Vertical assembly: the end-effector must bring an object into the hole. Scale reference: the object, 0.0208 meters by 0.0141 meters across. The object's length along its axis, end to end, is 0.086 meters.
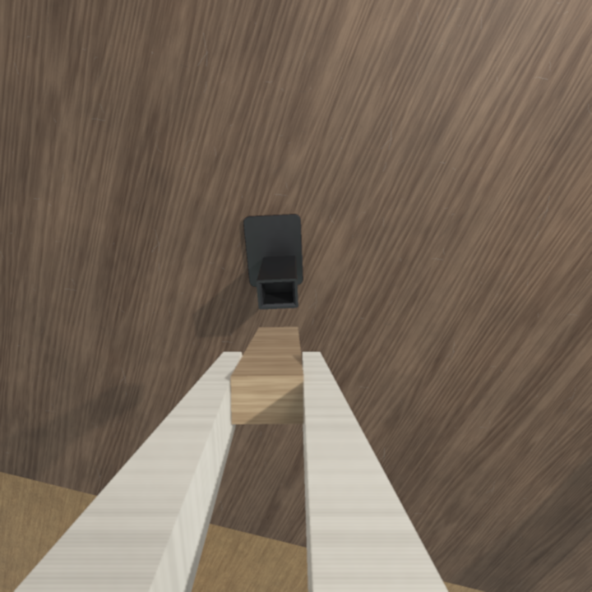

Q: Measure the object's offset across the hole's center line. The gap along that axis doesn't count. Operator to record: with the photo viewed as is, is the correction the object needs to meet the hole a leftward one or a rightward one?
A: Leftward
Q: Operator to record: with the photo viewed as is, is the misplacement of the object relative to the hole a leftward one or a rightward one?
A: Rightward
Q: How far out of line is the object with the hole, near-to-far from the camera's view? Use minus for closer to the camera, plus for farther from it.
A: -3.6 mm
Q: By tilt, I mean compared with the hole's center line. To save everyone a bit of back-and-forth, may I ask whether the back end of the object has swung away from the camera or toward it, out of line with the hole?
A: Toward
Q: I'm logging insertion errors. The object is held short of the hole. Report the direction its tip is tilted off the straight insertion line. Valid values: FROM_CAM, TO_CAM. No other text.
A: FROM_CAM
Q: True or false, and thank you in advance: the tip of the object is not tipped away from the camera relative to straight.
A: False
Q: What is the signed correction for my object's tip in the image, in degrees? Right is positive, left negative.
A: -1.6°
